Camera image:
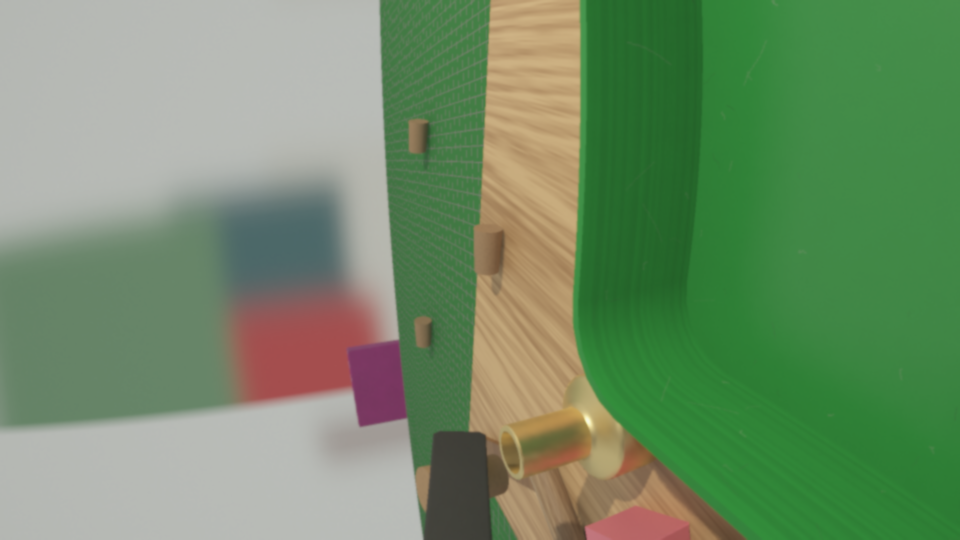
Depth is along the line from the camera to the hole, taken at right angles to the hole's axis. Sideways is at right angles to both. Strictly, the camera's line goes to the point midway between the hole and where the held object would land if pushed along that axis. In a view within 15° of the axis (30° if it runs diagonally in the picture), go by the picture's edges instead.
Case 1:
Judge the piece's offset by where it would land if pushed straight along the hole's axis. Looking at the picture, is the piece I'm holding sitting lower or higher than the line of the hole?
lower

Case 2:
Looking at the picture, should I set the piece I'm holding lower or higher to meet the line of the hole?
higher

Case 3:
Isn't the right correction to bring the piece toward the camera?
No

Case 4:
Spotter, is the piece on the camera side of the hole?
Yes

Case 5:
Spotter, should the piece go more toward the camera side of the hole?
No

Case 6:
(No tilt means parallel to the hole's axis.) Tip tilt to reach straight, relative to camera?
11° toward the camera.
